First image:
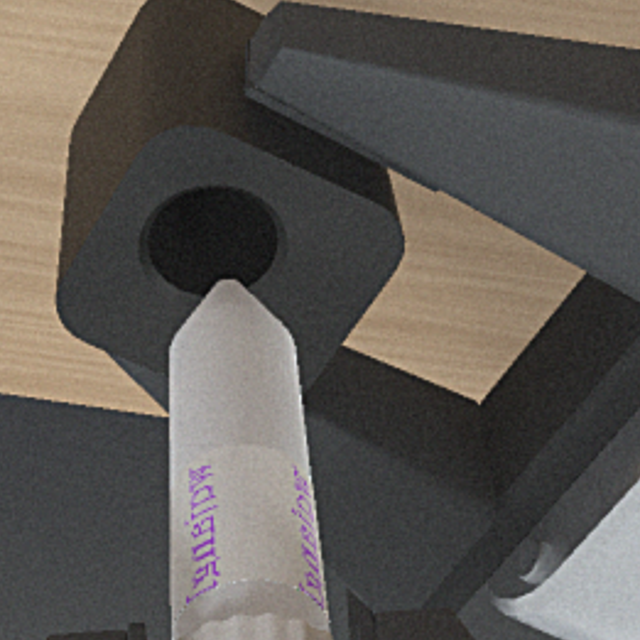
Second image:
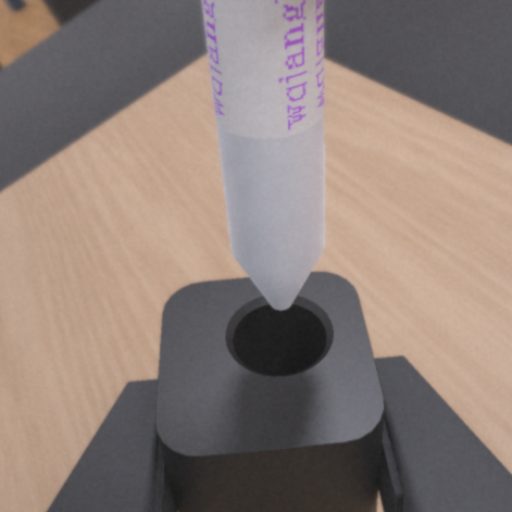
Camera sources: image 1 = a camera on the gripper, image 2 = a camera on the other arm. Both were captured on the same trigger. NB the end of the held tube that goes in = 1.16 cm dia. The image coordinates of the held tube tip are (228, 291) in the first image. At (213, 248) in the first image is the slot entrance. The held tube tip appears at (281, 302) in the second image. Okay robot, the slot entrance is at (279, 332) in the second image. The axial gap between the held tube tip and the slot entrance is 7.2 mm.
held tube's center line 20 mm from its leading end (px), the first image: (237, 425)
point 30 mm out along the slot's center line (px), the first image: (224, 447)
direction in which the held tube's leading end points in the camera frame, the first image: [-0.04, -0.56, 0.83]
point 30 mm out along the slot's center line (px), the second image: (267, 153)
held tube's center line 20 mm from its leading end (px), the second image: (273, 178)
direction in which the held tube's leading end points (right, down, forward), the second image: [0.06, 0.80, 0.60]
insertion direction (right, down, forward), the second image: [0.06, 0.80, 0.60]
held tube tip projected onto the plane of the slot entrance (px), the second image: (283, 338)
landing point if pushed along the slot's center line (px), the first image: (225, 249)
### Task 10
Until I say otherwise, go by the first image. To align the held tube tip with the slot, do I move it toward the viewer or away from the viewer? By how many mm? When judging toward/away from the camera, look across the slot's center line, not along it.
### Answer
0.2 mm toward
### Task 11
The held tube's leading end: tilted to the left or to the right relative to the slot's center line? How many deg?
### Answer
0°
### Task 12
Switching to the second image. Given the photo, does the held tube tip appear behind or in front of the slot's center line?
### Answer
in front
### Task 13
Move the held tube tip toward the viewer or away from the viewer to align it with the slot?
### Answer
away
